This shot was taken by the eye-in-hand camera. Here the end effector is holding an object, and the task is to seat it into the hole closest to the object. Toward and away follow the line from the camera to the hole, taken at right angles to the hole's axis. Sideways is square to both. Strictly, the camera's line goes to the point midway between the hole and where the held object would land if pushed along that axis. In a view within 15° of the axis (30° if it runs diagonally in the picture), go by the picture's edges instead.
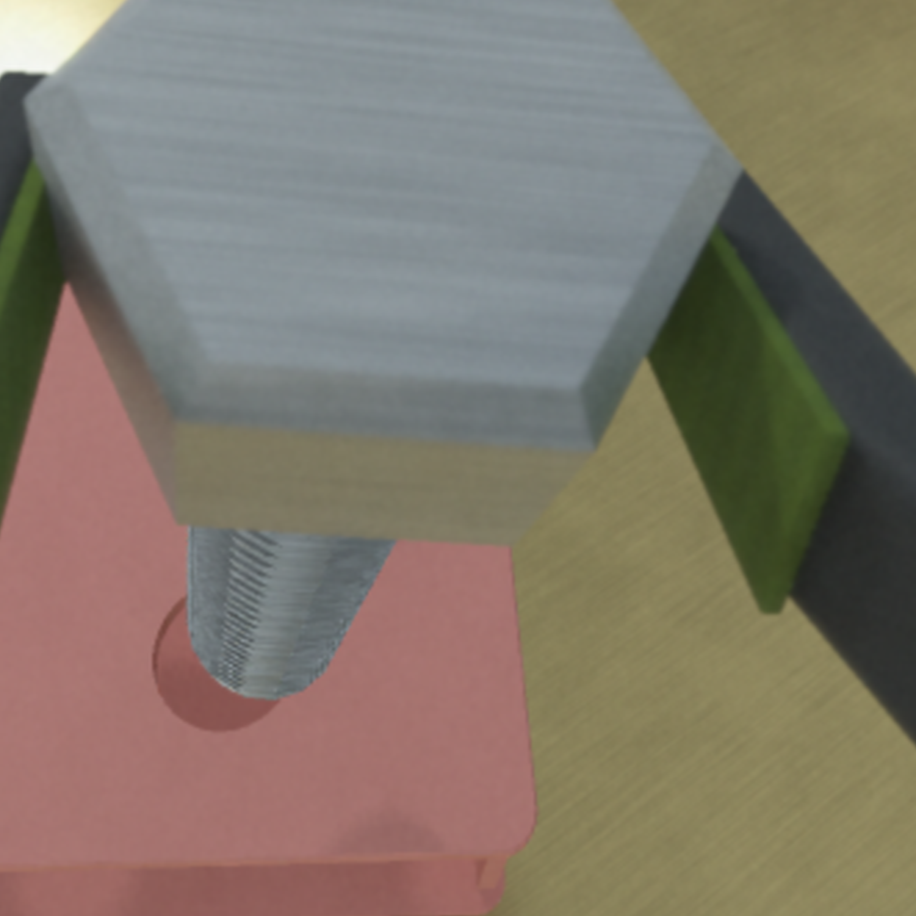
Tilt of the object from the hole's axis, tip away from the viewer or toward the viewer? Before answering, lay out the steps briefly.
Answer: Tip at [265, 616]
50 mm back along its center line: [297, 495]
If it were straight, that would be at [214, 448]
The difference has a component of 71.8 px toward the viewer
At about 10.16 px/mm, that's 71.8 / 10.16 = 7.1 mm
Its rear end leans asin(7.1 / 50) = 8° that way, so its tip points away from the viewer
Answer: away
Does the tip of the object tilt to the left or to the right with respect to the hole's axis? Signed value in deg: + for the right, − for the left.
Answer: -6
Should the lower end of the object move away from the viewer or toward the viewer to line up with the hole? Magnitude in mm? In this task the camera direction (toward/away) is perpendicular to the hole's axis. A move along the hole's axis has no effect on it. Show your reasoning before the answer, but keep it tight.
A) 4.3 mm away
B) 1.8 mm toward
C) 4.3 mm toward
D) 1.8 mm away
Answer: Tip at [265, 616], hole at [225, 653]
Gap along the axis ≈ 20.4 mm
Pushed straight in, it lands at [279, 662]
Its miss has a component of 30.9 px toward the viewer
Scale that way ≈ 7.26 px/mm
Offset = 30.9 / 7.26 = 4.3 mm
Answer: A
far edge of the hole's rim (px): [201, 586]
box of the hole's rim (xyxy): [152, 580, 297, 731]
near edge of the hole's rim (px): [250, 724]
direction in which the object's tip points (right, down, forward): [-0.12, 0.54, 0.83]
